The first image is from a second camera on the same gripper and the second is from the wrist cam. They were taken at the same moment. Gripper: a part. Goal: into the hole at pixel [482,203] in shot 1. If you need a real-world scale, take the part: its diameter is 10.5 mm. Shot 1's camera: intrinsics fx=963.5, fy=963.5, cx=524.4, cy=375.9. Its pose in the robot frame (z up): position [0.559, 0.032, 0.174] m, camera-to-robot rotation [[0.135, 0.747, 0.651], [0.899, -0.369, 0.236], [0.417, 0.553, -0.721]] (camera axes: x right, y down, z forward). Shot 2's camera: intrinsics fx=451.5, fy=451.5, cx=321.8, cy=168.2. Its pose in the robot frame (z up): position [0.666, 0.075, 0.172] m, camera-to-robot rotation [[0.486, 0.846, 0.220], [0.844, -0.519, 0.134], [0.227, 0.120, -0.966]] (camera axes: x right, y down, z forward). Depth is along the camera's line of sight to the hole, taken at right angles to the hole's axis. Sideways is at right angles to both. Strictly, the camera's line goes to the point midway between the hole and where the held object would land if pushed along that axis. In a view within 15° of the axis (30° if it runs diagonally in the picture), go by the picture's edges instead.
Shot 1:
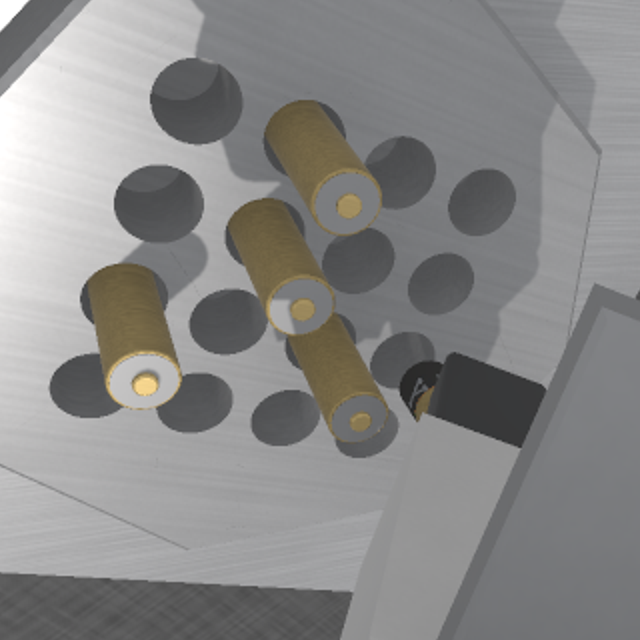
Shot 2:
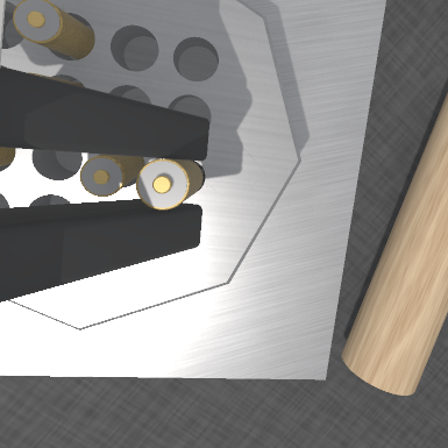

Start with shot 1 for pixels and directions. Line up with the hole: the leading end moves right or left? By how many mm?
right, 28.8 mm

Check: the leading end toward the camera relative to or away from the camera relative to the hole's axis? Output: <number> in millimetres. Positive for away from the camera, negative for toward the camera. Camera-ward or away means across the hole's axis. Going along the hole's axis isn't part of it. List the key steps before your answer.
Leading end at (424, 383), hole at (482, 203)
Gap along the axis ≈ 7.4 mm
Pushed straight in, it lands at (411, 362)
Its miss has a component of 86.9 px away from the camera
Scale that way ≈ 4.24 px/mm
Offset = 86.9 / 4.24 = 20.5 mm
Answer: +20.5

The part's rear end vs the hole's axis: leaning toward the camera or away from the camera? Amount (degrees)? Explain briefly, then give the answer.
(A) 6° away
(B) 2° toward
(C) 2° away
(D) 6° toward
Leading end at (424, 383)
10 mm back along its center line: (442, 409)
If it were straight, that would be at (443, 414)
The difference has a component of 4.1 px toward the camera
At about 4.01 px/mm, that's 4.1 / 4.01 = 1.0 mm
Its rear end leans asin(1.0 / 10) = 6° that way, so its leading end points away from the camera
Answer: D
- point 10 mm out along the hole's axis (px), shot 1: (504, 227)
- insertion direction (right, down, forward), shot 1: [-0.42, -0.55, 0.72]
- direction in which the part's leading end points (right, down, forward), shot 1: [-0.41, -0.46, 0.79]
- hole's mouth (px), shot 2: (196, 59)
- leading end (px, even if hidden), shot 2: (187, 177)
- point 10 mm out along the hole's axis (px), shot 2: (194, 55)
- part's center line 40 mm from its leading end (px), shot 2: (165, 183)
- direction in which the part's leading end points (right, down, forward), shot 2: [-0.18, -0.02, 0.98]
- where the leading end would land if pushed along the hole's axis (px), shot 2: (188, 173)

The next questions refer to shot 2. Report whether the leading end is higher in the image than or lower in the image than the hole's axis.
lower

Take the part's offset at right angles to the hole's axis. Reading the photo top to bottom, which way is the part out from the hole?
Toward the bottom

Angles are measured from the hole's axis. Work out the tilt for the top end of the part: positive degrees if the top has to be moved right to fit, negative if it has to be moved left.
+3°

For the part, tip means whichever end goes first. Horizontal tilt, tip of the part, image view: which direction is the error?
Right
